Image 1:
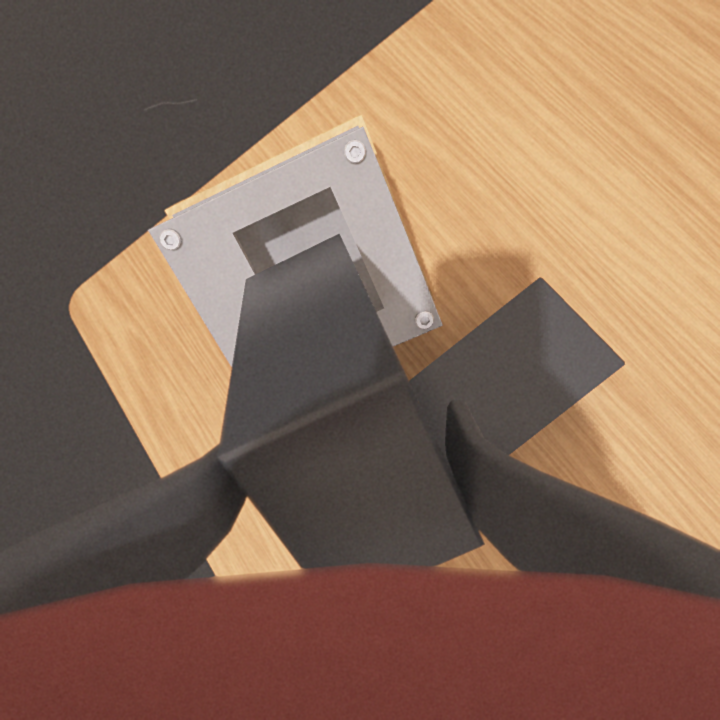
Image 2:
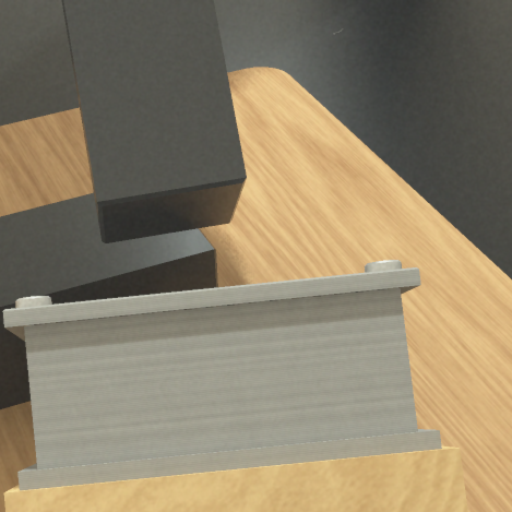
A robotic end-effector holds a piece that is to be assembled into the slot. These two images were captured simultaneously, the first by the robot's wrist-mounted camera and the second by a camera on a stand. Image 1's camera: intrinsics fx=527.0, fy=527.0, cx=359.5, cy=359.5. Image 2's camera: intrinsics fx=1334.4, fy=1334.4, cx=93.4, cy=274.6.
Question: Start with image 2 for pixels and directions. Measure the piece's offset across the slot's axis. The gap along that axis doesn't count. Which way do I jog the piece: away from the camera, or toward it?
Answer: toward

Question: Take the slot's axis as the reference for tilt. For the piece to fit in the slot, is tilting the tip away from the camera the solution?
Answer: Yes

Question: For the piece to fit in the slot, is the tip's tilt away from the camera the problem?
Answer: No

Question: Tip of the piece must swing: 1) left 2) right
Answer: 1

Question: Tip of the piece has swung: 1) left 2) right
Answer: 2

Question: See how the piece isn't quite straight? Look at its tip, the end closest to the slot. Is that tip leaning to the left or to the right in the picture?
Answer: Right

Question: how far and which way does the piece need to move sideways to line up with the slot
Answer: 1 mm right

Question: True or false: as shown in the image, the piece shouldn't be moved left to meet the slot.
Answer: True

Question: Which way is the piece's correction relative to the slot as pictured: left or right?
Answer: Right
